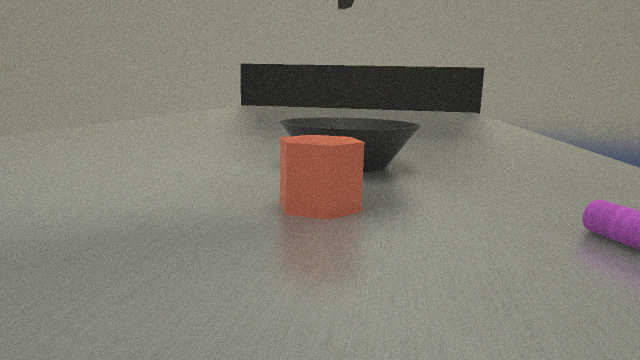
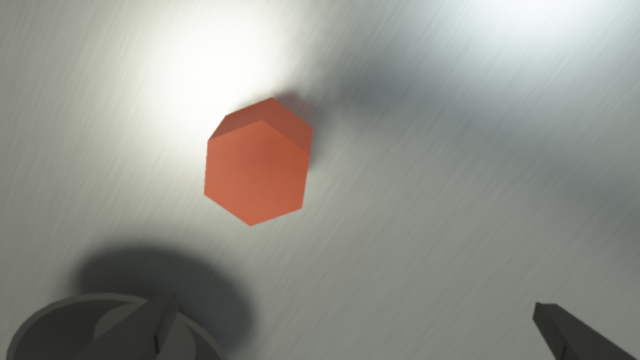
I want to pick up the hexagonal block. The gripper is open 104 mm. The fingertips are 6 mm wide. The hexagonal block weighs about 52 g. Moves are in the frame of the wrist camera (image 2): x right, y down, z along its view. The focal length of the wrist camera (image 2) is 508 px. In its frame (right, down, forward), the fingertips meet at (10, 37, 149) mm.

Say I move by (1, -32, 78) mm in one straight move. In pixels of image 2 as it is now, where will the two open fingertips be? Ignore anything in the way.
(229, 187) and (463, 192)

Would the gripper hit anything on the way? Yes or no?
Yes

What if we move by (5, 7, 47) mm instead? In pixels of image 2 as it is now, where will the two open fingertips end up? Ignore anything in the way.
(225, 289) and (495, 295)

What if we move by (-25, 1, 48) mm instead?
(148, 272) and (416, 279)

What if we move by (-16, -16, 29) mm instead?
(156, 236) and (453, 243)

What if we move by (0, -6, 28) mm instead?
(201, 263) and (499, 270)

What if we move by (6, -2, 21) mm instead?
(214, 279) and (525, 286)

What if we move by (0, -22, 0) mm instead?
(178, 225) and (533, 233)

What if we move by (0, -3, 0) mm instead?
(178, 291) and (533, 300)
